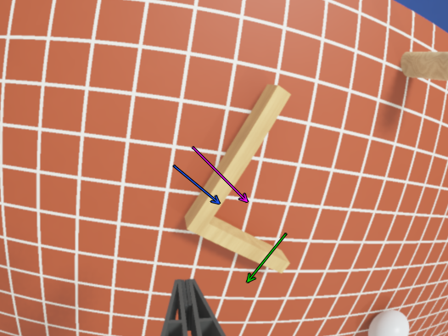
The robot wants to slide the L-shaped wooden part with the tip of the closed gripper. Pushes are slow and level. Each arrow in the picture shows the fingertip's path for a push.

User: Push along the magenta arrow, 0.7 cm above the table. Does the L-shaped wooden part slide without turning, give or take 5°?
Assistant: Yes
